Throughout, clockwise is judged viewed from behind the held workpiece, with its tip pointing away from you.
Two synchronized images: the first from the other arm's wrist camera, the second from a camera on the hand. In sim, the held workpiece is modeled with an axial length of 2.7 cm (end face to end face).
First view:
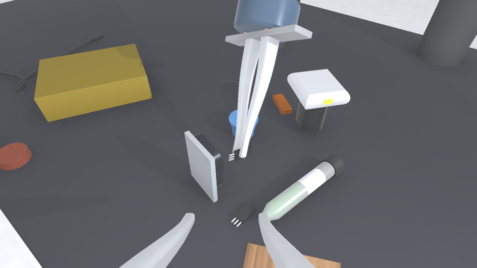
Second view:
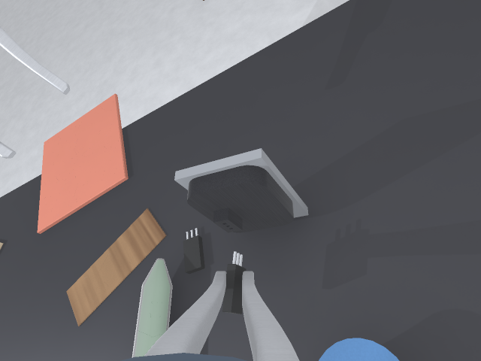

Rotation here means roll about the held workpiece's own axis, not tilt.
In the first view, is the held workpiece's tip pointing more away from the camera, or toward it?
Toward
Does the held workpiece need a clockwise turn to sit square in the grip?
Yes
